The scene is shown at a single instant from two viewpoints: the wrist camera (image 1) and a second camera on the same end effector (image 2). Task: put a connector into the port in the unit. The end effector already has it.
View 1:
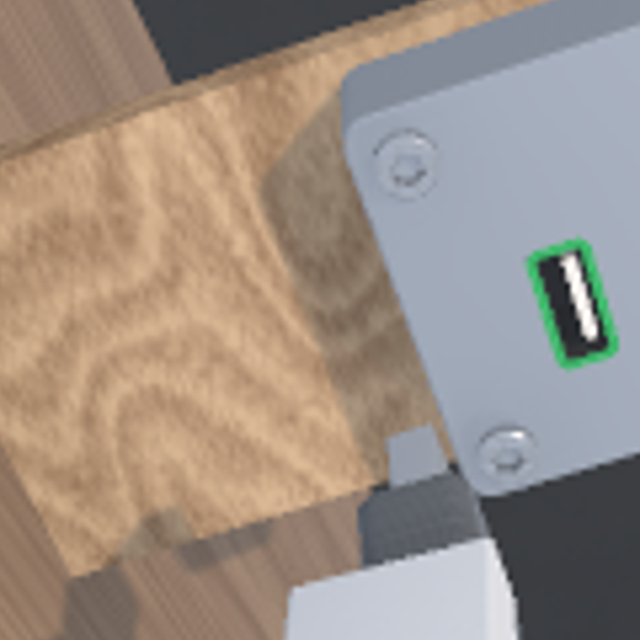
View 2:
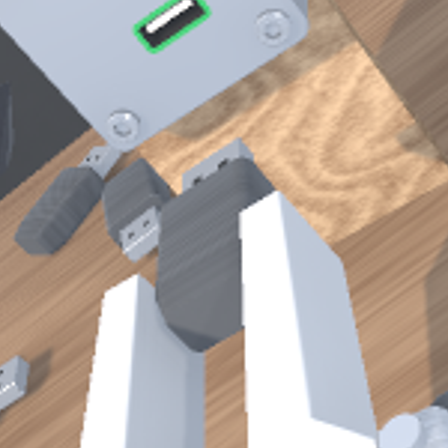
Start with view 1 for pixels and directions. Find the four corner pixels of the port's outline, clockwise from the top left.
(535, 261), (580, 246), (610, 348), (566, 361)
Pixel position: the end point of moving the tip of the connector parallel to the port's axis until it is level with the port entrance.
(413, 347)
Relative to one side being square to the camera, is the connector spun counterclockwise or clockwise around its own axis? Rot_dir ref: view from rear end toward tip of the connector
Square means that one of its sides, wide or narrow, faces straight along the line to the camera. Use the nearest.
counterclockwise
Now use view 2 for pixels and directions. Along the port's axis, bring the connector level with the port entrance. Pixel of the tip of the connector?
(223, 92)
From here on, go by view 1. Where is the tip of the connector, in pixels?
(428, 479)
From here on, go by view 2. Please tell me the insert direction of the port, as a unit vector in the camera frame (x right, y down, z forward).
[0.04, -0.60, 0.80]
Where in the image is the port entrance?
(171, 21)
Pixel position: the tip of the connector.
(218, 164)
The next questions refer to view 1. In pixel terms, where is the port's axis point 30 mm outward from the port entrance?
(611, 461)
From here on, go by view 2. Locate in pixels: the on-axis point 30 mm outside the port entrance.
(158, 102)
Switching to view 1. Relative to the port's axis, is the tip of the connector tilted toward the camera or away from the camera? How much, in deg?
toward, 3.0 degrees
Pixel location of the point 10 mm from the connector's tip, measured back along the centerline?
(436, 543)
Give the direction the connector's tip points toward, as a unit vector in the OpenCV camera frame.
[-0.07, -0.66, 0.75]
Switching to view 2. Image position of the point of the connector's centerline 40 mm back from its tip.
(220, 308)
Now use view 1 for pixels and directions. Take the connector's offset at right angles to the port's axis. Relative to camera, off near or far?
Far
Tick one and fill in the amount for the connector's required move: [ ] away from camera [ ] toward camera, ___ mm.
Toward camera, 1.3 mm
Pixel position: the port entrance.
(573, 305)
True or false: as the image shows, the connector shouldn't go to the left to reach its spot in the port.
True
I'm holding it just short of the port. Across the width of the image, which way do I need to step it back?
To the right.
